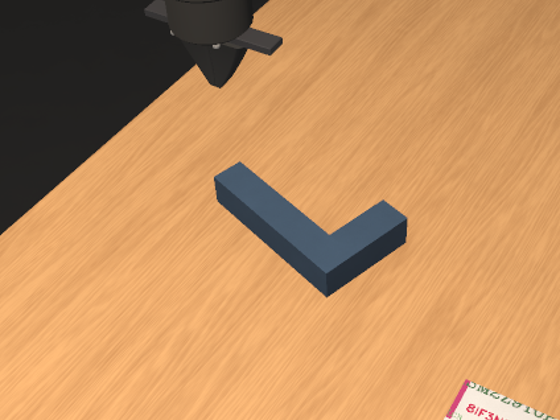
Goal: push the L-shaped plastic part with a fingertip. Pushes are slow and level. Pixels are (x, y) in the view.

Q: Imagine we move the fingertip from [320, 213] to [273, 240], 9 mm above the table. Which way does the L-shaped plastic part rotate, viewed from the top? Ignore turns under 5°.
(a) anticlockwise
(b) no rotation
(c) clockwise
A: a
